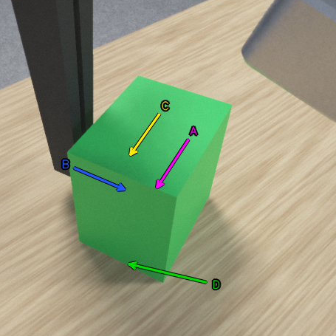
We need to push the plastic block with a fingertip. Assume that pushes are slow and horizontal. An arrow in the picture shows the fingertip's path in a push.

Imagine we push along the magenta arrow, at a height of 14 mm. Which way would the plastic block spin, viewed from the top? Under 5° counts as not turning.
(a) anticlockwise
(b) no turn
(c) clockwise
b
